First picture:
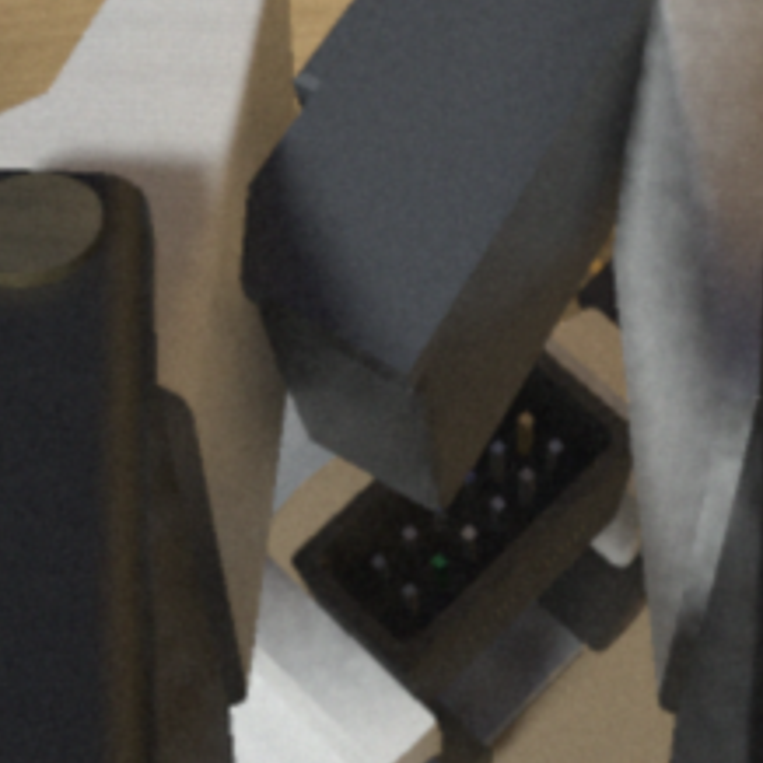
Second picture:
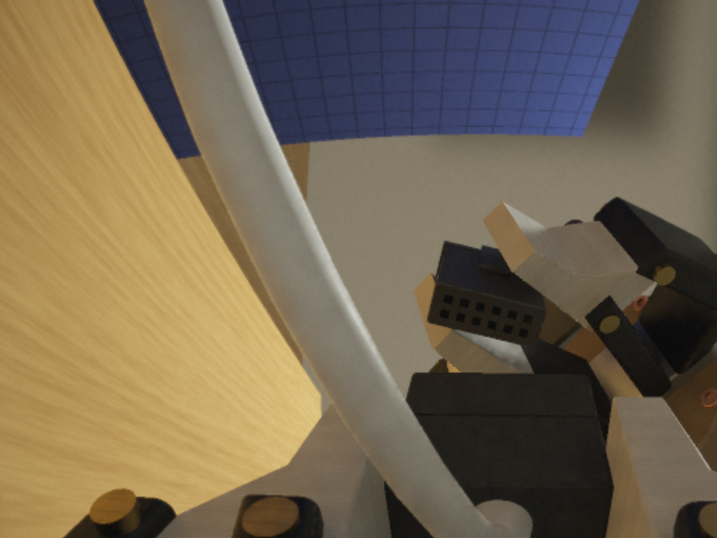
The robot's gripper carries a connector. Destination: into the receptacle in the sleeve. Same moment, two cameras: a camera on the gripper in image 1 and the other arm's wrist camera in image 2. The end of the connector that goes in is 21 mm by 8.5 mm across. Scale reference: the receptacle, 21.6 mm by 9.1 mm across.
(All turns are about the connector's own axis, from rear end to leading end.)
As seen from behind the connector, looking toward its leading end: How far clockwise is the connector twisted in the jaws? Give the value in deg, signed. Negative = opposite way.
29
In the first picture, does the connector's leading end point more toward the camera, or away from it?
Away
